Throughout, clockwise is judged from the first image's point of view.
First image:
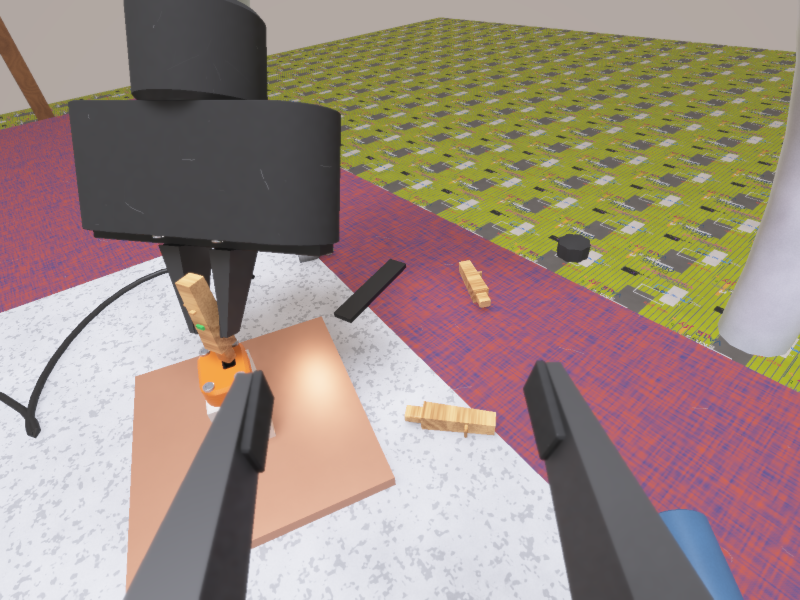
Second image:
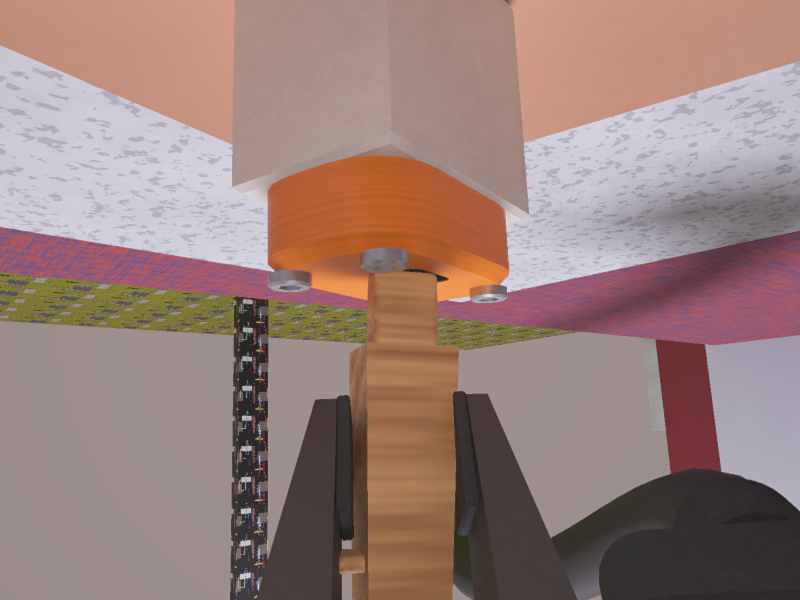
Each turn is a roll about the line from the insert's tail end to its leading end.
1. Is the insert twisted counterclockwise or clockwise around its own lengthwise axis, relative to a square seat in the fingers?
Clockwise

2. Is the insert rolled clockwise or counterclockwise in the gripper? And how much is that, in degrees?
Clockwise, 13°
